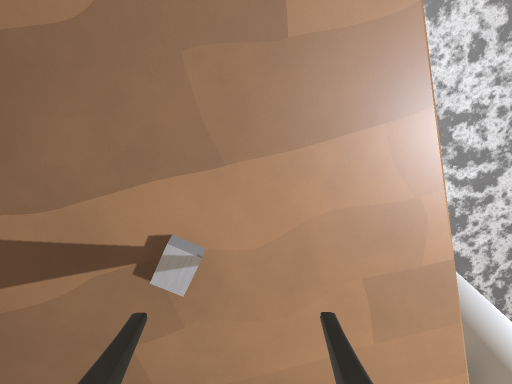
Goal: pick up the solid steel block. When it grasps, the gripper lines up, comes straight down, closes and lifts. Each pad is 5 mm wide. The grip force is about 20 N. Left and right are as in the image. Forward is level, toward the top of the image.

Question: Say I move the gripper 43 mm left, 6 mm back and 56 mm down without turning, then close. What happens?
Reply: It's held firmly, and lifts cleanly.

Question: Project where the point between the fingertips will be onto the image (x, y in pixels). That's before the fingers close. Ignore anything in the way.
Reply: (168, 259)

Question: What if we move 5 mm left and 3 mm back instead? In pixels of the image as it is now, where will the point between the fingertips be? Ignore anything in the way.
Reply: (221, 322)

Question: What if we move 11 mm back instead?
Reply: (234, 336)

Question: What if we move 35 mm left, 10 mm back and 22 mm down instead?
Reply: (166, 303)

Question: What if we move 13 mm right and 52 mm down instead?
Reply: (262, 254)

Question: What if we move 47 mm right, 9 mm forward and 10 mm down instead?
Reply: (339, 282)

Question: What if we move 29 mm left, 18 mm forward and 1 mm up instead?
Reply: (160, 281)
